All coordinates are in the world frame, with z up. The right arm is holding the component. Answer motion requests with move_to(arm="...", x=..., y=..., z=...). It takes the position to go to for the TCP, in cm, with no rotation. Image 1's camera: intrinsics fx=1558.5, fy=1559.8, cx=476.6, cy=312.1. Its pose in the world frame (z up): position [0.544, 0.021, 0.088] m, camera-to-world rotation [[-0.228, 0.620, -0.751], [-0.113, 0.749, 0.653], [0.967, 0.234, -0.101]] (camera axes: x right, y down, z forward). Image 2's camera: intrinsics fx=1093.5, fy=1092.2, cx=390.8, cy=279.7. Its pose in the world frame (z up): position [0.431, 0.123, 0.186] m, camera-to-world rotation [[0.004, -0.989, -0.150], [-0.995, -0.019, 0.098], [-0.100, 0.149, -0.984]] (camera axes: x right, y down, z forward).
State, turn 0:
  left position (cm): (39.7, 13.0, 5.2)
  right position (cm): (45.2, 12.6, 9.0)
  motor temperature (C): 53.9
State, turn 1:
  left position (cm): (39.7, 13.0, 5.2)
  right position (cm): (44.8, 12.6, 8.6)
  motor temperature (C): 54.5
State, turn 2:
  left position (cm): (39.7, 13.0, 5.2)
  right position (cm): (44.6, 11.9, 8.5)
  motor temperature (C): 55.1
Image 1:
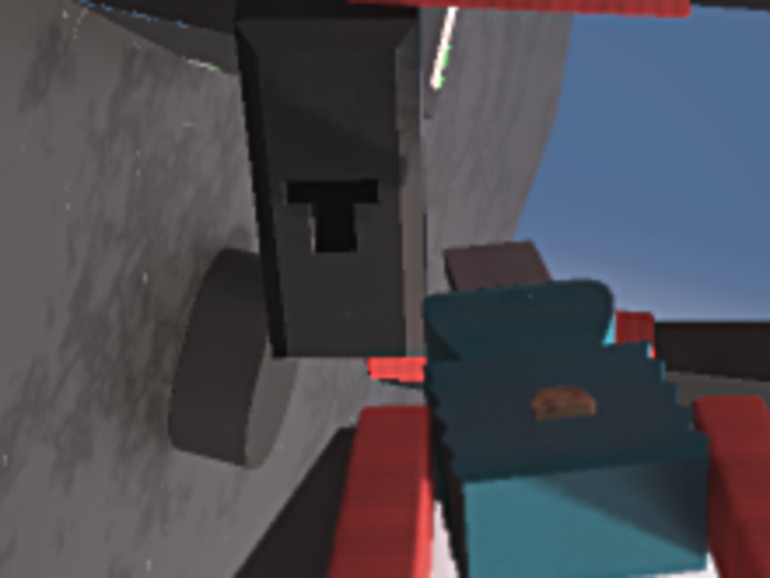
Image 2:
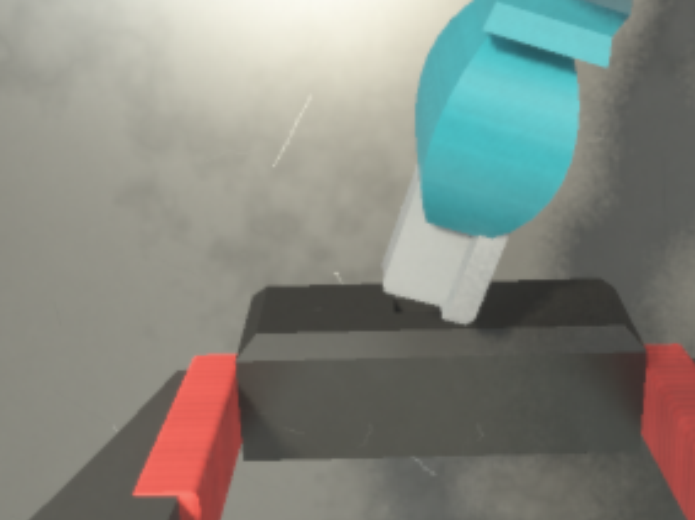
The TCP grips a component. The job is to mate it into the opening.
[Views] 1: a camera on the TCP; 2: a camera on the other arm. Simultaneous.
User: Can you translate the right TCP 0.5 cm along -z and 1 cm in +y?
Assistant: move_to(arm="right", x=44.6, y=12.9, z=8.0)
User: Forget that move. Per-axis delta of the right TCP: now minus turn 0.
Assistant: (-0.6, -0.7, -0.5)
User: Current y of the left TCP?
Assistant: 13.0
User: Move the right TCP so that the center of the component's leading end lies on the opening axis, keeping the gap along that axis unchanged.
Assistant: move_to(arm="right", x=45.0, y=11.9, z=6.8)
